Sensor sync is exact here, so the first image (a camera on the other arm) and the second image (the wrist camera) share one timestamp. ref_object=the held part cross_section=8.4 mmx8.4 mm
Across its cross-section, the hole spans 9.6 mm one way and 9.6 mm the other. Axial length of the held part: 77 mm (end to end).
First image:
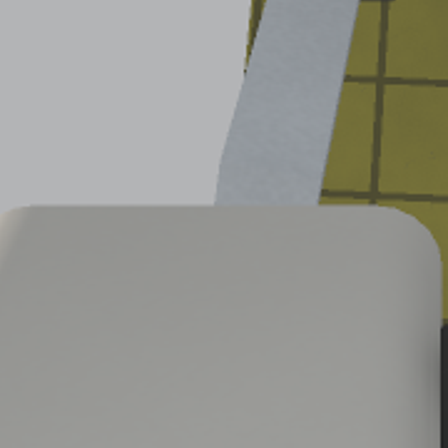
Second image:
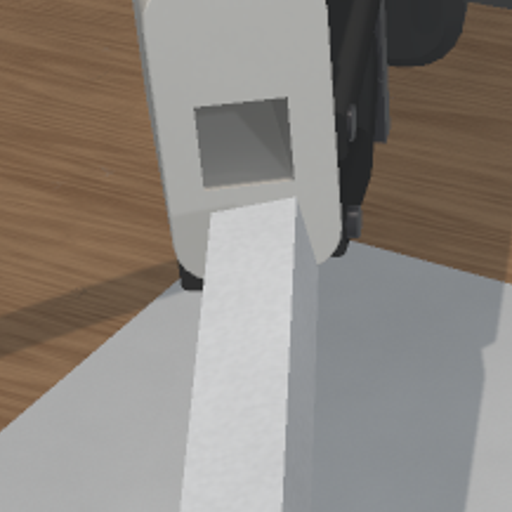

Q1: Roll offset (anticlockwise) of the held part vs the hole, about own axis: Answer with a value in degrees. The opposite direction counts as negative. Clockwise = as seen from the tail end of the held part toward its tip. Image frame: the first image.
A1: 11
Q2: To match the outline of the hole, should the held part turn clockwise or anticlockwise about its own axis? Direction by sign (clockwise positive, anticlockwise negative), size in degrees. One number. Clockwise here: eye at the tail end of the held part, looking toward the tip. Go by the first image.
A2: 11
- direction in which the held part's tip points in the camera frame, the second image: [-0.05, -0.71, 0.70]
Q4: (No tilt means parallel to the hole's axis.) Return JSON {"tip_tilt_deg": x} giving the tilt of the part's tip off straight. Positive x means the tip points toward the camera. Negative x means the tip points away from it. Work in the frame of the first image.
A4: {"tip_tilt_deg": -11}
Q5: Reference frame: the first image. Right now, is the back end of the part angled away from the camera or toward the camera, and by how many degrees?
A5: Toward the camera, 11 degrees
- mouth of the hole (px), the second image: x=245, y=144
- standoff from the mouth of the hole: 17.0 mm
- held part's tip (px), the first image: x=264, y=211
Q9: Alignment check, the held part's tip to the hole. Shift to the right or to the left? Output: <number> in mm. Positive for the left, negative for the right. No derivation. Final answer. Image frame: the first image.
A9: 1.2
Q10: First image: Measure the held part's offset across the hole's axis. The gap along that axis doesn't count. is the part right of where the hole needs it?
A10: yes
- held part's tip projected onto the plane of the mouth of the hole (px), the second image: x=243, y=156
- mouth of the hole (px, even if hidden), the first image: x=226, y=310
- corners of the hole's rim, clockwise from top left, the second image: x=193, y=107, x=287, y=97, x=294, y=180, x=204, y=191
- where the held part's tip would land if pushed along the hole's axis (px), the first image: x=244, y=307
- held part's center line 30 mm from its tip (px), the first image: x=307, y=32
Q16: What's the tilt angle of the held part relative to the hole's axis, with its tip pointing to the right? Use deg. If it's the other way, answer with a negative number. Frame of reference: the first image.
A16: -1
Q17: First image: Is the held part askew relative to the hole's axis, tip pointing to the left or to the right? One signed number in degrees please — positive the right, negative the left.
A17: -1
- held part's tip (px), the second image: x=265, y=240
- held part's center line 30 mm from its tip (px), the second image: x=252, y=445
